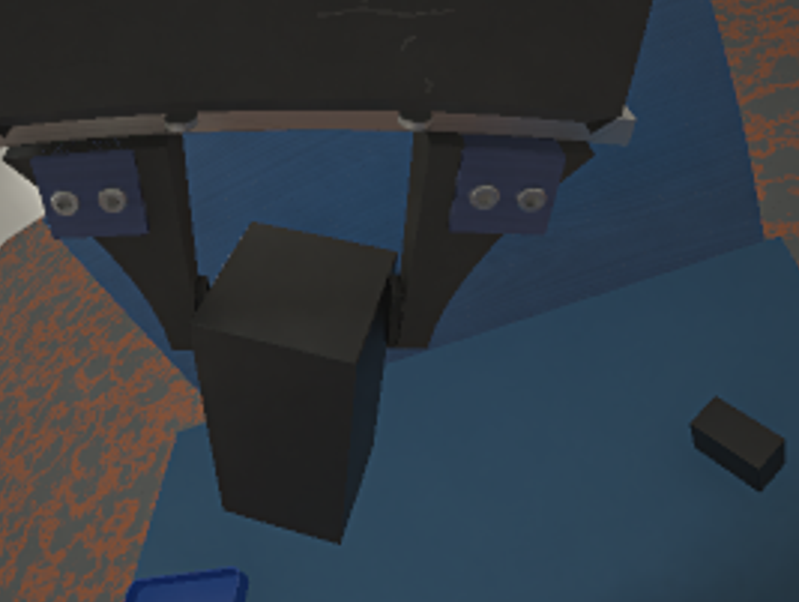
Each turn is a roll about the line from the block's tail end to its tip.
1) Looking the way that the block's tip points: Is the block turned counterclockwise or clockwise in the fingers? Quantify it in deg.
19 degrees clockwise
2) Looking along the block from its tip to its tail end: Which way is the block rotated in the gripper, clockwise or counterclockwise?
counterclockwise
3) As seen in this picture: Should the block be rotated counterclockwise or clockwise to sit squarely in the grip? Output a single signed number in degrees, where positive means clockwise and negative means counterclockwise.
-19
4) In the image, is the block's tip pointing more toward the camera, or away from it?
away
